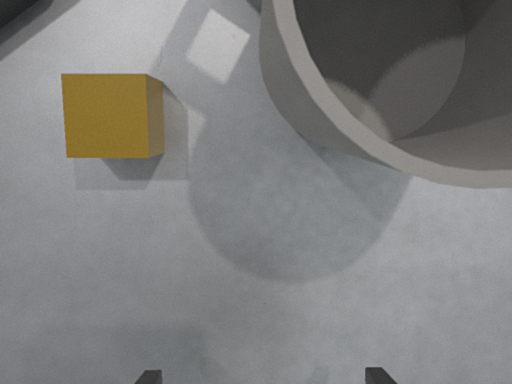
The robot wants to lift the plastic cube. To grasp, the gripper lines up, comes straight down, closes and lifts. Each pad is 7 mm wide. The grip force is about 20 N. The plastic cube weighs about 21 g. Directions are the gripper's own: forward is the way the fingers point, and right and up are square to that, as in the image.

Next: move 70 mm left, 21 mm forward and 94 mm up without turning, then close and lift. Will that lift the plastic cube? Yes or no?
Yes

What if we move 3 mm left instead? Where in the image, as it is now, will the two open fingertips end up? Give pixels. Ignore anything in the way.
[153, 376] and [356, 374]

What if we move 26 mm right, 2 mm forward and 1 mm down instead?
[235, 375] and [434, 372]
